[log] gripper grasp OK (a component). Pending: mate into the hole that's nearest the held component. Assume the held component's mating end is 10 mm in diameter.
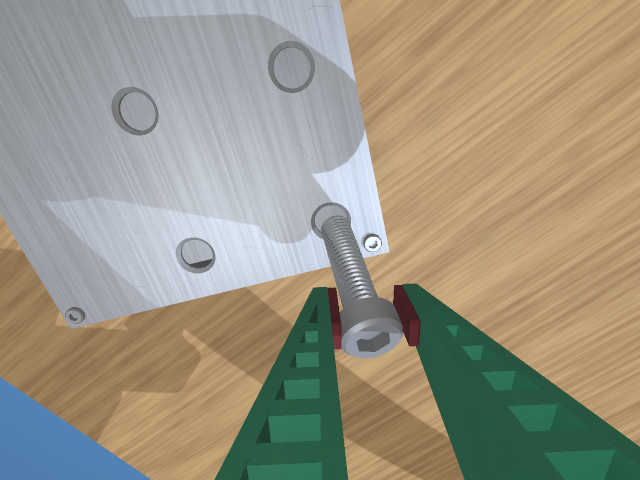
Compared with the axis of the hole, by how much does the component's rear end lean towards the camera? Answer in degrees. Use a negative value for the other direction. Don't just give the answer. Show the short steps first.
If it were straight, the component would be seen about 19° from end-on
It's seen about 40° from end-on
Its rear end leans 40 - 19 = 21° away from the camera, so its leading end points towards the camera
So: -21
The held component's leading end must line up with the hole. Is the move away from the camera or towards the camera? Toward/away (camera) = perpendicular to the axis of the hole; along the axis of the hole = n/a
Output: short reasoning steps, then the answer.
Leading end at (335, 226), hole at (331, 221)
Gap along the axis ≈ 8.2 mm
Pushed straight in, it lands at (333, 219)
Its miss has a component of 2.0 px towards the camera
Scale that way ≈ 2.67 px/mm
Offset = 2.0 / 2.67 = 0.7 mm
So: Away
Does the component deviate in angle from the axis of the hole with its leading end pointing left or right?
Left
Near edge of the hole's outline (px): (328, 206)
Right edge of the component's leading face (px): (349, 223)
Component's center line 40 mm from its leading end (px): (367, 324)
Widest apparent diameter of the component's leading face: 29 px
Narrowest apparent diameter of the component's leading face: 22 px
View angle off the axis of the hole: 18 degrees
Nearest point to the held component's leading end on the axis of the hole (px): (332, 229)
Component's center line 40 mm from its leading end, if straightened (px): (346, 283)
